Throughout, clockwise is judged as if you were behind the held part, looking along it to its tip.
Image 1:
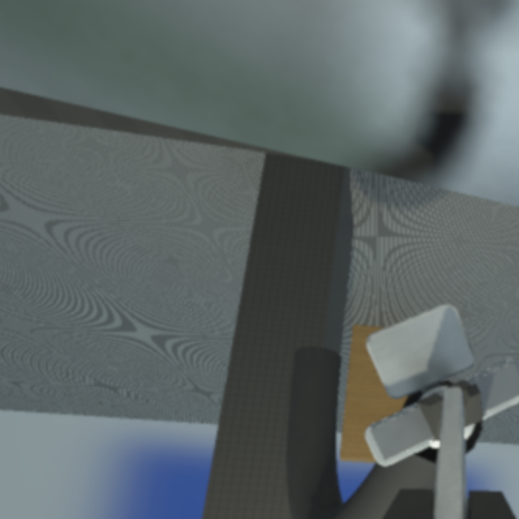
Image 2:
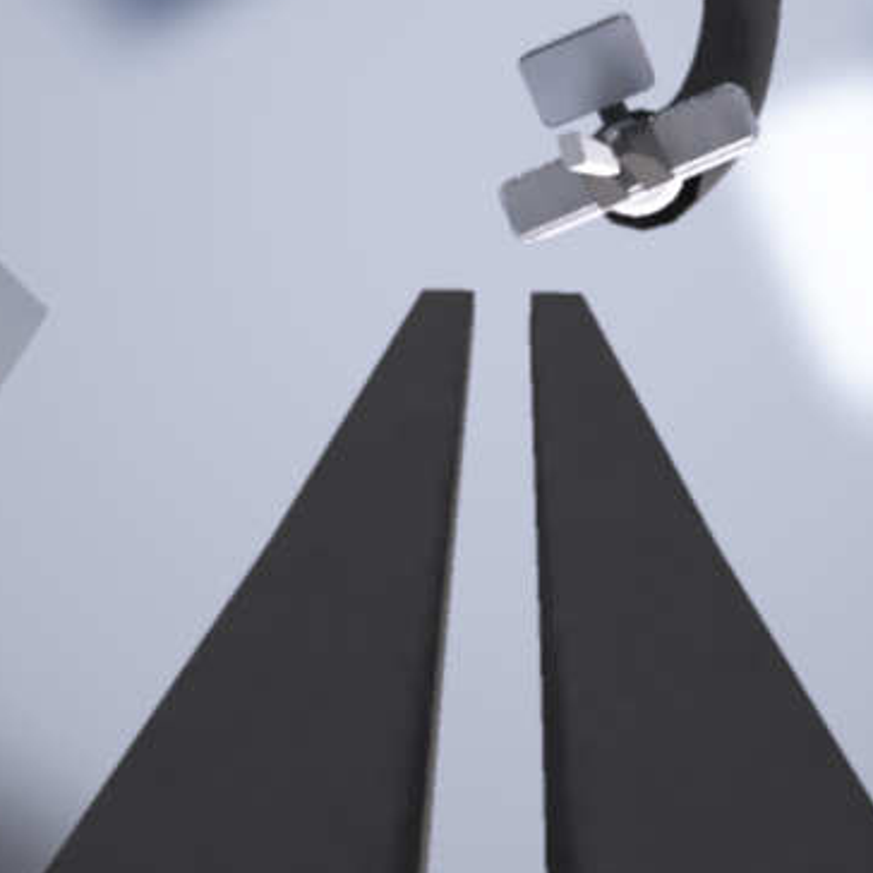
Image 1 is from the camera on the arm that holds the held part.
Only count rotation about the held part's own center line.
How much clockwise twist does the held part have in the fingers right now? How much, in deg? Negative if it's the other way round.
-8

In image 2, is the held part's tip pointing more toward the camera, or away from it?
Toward

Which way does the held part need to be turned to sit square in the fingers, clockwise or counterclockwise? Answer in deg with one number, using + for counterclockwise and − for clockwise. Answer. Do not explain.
-8
